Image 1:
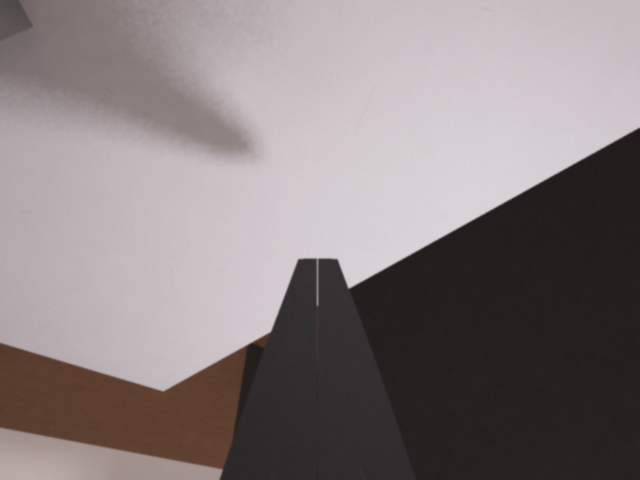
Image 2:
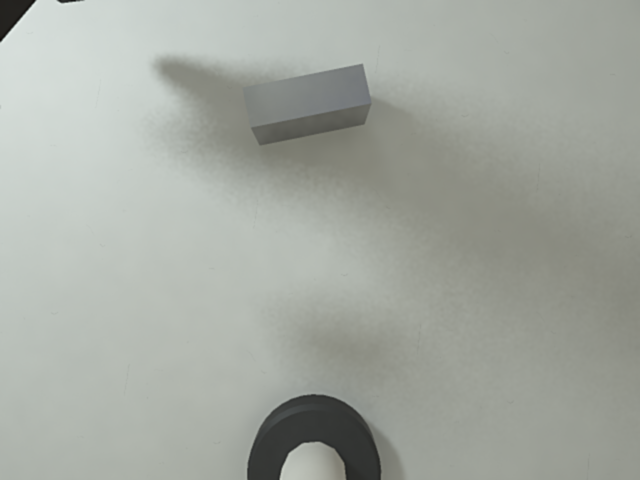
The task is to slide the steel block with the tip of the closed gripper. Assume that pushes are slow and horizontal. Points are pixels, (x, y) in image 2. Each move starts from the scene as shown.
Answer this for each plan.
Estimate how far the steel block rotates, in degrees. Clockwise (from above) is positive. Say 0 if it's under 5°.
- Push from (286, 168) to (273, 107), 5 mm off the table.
39
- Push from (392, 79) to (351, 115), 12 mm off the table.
11
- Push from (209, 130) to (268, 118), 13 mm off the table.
0
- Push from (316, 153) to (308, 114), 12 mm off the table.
0
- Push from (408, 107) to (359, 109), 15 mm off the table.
0
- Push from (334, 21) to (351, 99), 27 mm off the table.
27
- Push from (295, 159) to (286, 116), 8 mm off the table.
23
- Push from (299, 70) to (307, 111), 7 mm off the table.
0
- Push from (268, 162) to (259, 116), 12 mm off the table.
26
